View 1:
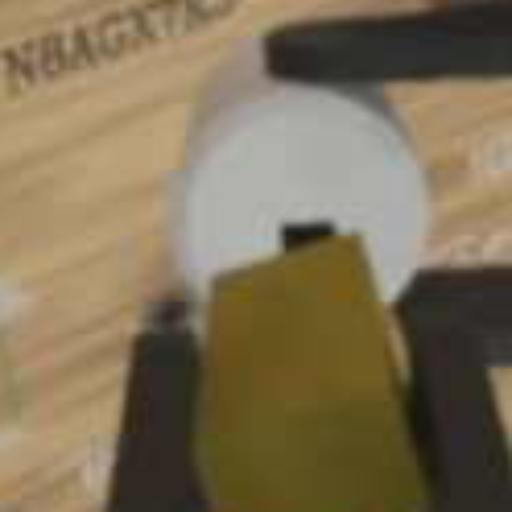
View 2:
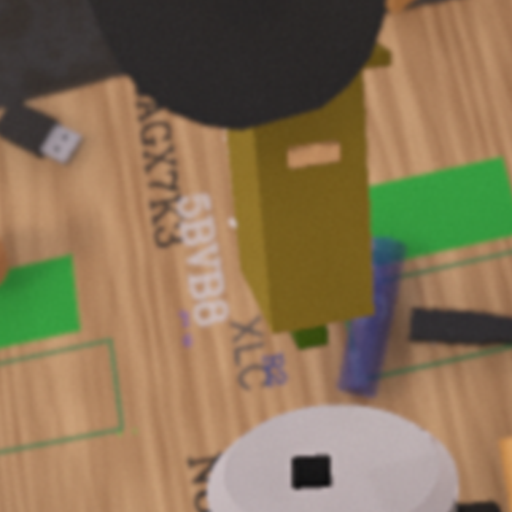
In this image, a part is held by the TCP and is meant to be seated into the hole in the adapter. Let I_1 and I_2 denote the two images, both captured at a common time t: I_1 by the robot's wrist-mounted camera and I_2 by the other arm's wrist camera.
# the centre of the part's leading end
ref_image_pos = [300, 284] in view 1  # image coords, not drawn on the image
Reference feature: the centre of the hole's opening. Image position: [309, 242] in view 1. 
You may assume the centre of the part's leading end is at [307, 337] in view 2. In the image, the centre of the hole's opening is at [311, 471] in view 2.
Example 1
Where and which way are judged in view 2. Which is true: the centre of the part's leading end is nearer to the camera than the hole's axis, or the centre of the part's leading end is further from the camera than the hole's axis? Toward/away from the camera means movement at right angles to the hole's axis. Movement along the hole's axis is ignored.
further
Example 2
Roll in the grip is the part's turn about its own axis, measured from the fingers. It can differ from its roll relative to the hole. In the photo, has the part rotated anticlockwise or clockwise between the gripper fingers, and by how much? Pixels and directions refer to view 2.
It has rotated 14° anticlockwise between the fingers.
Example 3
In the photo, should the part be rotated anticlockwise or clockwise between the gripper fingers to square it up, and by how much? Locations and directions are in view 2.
It should be rotated 14° clockwise between the fingers.
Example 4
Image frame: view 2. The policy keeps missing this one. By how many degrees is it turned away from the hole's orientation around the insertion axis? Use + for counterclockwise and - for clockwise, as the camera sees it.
14°
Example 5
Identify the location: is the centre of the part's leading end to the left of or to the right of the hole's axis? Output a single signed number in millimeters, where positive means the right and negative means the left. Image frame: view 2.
0.6
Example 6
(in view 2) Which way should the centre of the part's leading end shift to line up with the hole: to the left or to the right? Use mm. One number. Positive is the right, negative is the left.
-0.6
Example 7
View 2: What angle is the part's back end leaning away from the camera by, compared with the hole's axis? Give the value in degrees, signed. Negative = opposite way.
0
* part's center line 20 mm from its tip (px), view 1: [305, 360]
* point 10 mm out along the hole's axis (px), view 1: [311, 271]
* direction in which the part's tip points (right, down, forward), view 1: [0.03, -0.11, 0.99]
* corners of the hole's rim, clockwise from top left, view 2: [293, 457], [328, 455], [330, 486], [293, 488]
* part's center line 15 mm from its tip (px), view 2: [296, 191]
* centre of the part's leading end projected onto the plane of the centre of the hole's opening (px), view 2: [316, 464]
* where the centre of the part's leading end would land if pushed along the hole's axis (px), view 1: [297, 237]
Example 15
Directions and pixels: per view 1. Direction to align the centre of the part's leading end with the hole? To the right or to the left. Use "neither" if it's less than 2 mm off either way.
neither
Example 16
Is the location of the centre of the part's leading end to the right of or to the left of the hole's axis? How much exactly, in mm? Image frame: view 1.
1.1 mm left
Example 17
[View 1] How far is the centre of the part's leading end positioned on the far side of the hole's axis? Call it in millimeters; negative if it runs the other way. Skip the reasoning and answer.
-0.6
